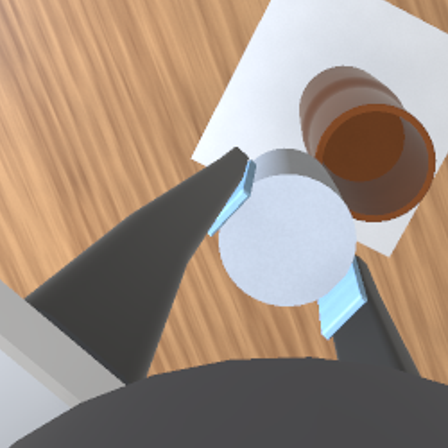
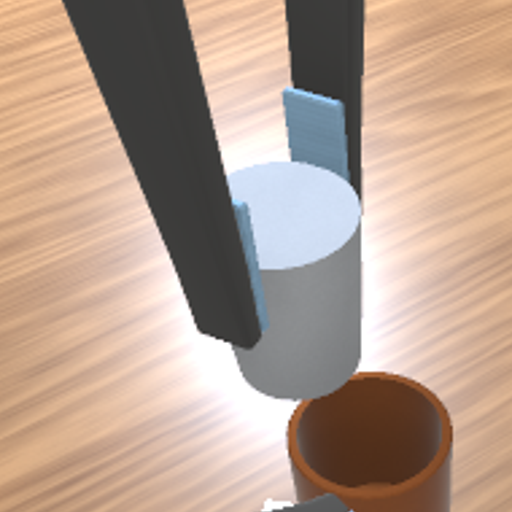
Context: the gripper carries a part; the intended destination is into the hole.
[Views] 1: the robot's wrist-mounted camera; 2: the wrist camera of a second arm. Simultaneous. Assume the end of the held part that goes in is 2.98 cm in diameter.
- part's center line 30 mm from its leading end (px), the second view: (282, 248)
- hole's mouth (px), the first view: (375, 164)
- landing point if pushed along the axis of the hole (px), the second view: (299, 355)
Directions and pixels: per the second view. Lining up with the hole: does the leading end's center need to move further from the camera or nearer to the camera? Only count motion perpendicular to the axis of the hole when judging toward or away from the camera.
nearer
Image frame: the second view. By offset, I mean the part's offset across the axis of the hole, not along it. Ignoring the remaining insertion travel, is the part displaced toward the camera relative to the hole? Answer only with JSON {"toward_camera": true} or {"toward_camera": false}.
{"toward_camera": false}
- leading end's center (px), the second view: (299, 354)
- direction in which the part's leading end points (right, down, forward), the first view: [-0.02, -0.15, 0.99]
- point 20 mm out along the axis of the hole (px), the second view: (364, 364)
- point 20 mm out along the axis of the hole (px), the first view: (385, 181)
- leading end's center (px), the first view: (285, 194)
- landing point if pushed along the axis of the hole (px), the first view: (285, 194)
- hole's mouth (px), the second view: (369, 431)
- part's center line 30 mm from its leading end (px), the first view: (287, 229)
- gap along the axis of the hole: 0.3 mm
